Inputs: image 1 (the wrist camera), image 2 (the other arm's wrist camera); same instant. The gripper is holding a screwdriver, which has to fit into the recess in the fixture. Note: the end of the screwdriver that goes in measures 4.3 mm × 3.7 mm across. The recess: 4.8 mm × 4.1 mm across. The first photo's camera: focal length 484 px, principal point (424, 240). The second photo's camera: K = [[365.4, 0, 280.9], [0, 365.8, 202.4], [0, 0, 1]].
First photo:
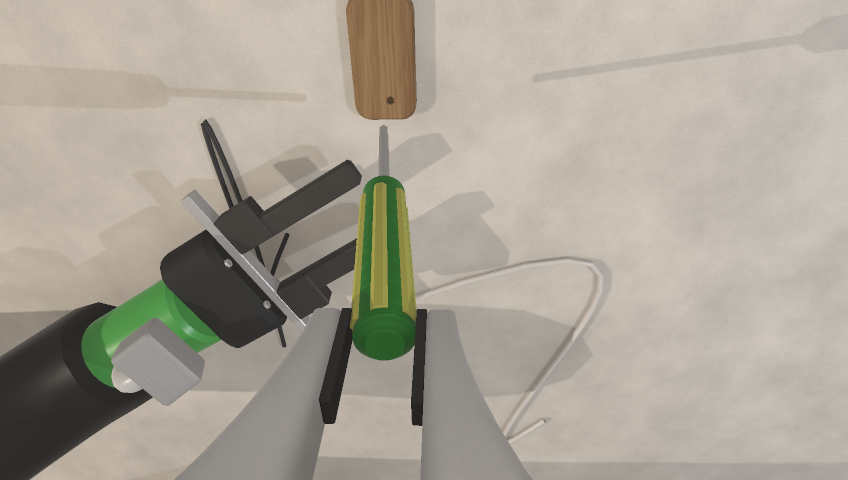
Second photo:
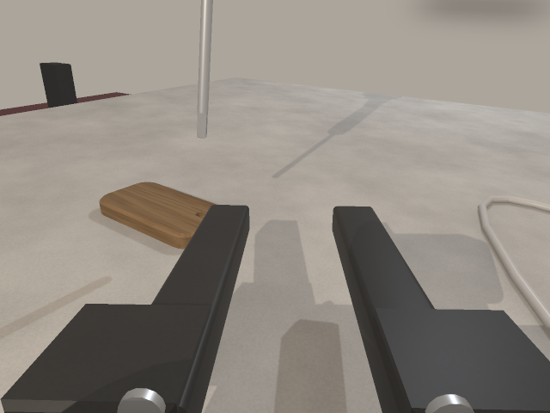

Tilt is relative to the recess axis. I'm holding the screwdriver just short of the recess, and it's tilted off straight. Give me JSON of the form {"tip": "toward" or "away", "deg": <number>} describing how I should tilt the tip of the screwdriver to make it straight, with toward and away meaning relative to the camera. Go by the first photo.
{"tip": "toward", "deg": 2}
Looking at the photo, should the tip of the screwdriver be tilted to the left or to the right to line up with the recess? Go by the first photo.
To the right.
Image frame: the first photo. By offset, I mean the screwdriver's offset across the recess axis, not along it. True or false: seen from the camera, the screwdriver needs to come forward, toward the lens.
True
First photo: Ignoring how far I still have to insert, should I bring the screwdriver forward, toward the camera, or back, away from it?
I should bring it forward.
